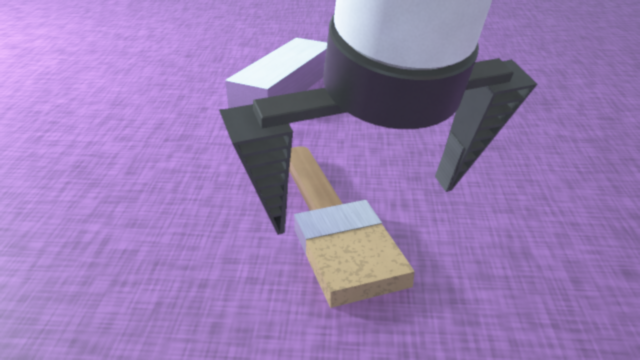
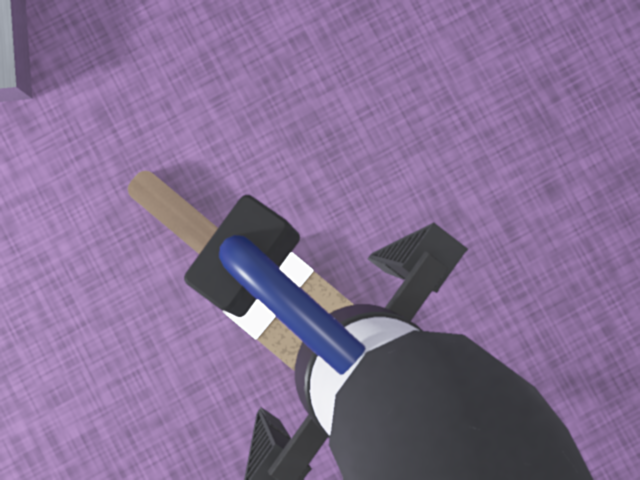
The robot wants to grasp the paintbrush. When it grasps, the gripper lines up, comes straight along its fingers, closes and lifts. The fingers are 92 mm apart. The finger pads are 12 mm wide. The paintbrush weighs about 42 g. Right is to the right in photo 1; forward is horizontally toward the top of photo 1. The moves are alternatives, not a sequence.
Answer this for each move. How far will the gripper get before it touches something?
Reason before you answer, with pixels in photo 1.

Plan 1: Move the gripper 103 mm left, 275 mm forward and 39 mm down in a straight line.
Path of the gripper's tip: [364, 203] to [240, 75]
Height above the table: 53 mm to 13 mm
After 249 mm, a finger hits the steel bar at [297, 76].
Answer: About 249 mm

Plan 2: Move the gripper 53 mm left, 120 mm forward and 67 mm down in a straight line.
Path of the gripper's tip: [364, 203] to [282, 184]
Height above the table: 53 mm to -15 mm
After 112 mm, a finger hits the table at [358, 180].
Answer: About 112 mm

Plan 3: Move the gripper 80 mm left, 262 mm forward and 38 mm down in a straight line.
Path of the gripper's tip: [364, 203] to [262, 79]
Height above the table: 53 mm to 15 mm
After 265 mm, a finger hits the steel bar at [307, 71].
Answer: About 265 mm
